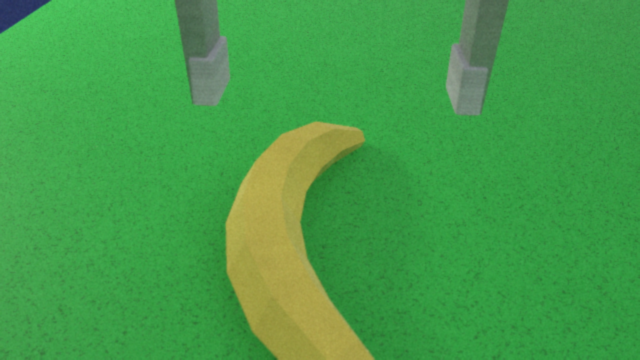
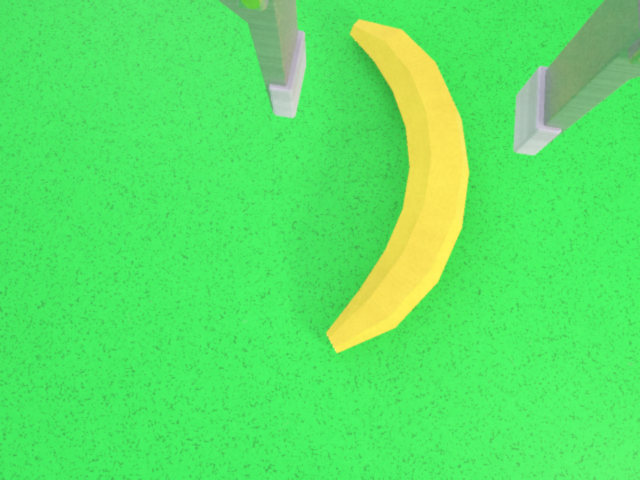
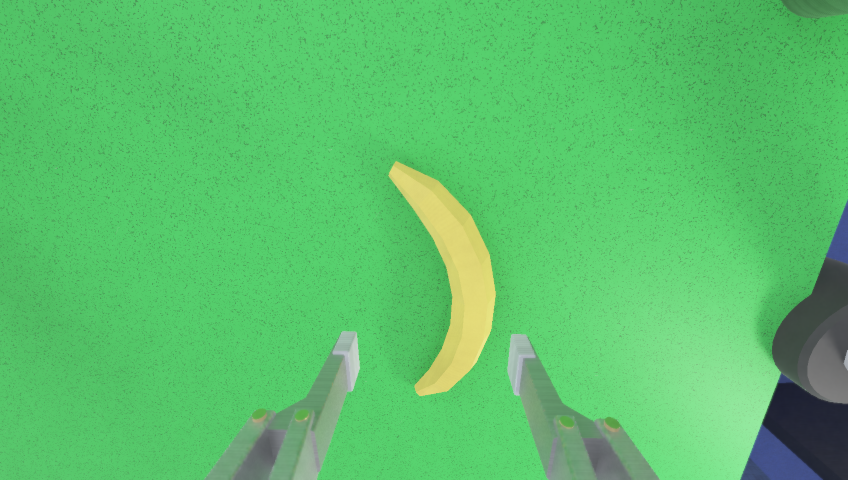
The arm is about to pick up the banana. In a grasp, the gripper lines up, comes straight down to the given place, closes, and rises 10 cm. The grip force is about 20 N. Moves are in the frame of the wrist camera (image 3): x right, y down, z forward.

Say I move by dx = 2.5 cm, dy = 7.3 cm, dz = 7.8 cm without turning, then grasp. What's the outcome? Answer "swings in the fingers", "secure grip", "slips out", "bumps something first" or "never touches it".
never touches it
